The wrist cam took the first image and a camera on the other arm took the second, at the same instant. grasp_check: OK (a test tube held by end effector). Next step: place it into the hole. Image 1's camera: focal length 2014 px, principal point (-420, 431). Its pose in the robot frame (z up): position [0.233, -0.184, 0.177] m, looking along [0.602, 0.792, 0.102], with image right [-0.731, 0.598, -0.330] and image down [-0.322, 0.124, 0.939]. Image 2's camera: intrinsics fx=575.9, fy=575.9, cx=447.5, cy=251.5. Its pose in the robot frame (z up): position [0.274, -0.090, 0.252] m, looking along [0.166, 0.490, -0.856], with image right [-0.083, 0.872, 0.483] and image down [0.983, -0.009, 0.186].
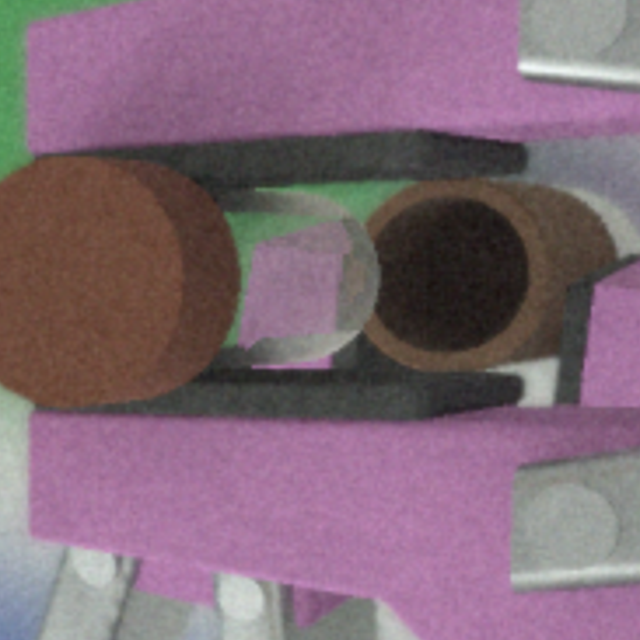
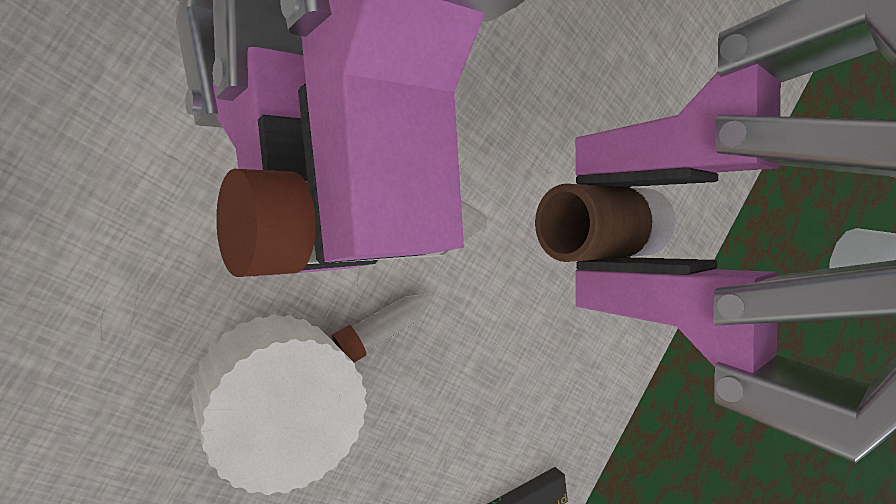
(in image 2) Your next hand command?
It's lined up and straight, so slide it straight in.
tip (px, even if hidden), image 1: (347, 276)
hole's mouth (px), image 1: (445, 274)
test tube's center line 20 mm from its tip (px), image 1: (241, 278)
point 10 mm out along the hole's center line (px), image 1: (405, 275)
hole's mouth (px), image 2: (563, 222)
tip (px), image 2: (481, 221)
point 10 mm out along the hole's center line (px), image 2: (532, 223)
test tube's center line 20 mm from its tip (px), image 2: (393, 221)
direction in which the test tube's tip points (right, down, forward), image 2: [0.76, -0.04, 0.65]
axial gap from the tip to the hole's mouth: 25 mm
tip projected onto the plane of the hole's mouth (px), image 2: (563, 220)
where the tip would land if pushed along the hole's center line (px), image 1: (451, 274)
